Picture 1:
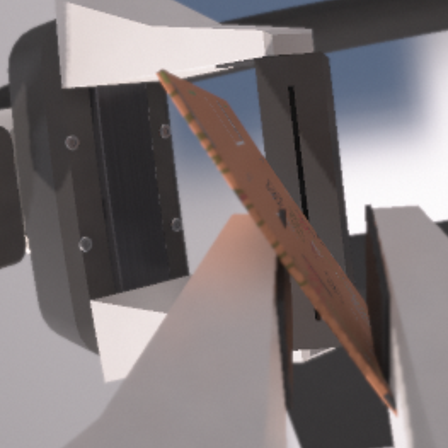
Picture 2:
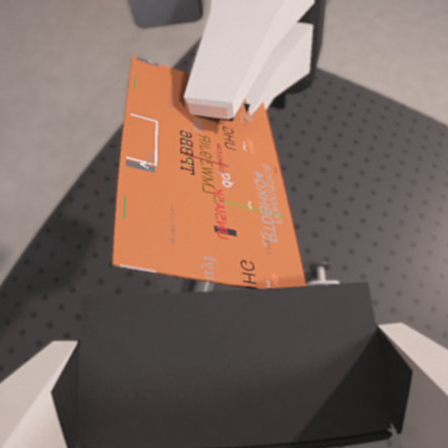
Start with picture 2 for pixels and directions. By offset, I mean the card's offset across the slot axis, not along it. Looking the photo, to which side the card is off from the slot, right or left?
Left
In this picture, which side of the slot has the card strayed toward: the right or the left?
It has strayed toward the left.
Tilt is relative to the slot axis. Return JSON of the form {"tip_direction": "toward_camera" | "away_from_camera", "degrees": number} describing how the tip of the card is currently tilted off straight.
{"tip_direction": "toward_camera", "degrees": 7}
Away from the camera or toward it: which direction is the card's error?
Toward the camera.
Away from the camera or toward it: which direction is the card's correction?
Away from the camera.
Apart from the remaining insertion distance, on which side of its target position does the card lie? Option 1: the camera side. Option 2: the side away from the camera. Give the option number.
1
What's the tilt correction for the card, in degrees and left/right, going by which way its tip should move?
3° left
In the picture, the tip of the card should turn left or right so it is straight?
left
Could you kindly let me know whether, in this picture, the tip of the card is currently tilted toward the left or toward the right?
The tip is tilted toward the right.
